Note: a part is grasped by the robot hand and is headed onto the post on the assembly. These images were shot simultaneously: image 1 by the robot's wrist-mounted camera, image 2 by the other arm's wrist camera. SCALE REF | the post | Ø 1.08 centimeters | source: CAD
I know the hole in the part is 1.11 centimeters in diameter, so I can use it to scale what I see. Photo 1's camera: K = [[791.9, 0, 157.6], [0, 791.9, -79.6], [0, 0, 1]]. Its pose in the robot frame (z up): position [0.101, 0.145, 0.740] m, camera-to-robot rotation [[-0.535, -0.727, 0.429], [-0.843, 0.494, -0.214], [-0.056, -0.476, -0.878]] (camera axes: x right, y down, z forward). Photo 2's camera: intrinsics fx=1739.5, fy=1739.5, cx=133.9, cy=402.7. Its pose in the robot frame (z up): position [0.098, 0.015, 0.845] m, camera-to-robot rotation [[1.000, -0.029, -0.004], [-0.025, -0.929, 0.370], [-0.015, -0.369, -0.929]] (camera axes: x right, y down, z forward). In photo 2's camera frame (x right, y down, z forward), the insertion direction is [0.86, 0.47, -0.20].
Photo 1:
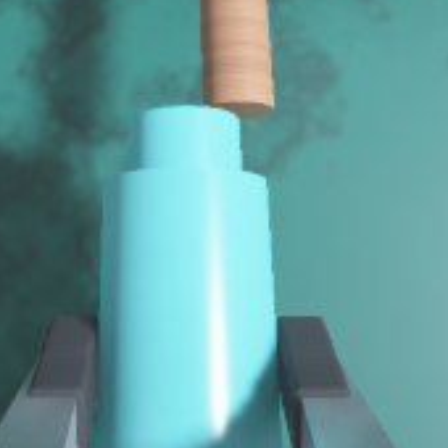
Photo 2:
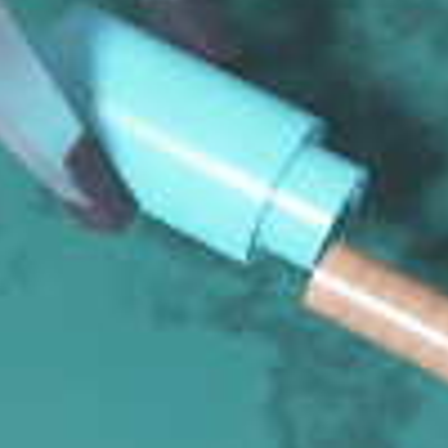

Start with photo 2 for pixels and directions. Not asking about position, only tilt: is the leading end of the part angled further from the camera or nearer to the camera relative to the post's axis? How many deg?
0°

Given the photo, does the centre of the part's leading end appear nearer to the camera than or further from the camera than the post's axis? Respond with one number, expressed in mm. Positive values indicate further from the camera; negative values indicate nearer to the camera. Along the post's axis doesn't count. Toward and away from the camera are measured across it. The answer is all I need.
+3.4

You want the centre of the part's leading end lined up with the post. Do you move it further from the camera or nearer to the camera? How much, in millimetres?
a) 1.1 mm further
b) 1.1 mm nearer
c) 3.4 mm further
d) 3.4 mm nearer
d
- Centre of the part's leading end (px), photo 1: (183,120)
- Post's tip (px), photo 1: (238,111)
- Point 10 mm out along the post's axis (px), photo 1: (241,179)
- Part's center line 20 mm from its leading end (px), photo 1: (185,265)
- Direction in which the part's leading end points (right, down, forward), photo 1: [0.00, -0.88, 0.48]
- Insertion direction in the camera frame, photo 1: [0.00, -0.88, 0.48]
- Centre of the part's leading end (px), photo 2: (341,222)
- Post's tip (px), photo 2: (321,271)
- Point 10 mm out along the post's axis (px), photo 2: (260,239)
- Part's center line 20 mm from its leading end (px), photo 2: (221,160)
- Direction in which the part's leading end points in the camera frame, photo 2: [0.86, 0.47, -0.20]
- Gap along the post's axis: 1.3 mm
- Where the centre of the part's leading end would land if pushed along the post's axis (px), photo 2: (349,226)
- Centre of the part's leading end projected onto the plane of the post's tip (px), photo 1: (183,111)
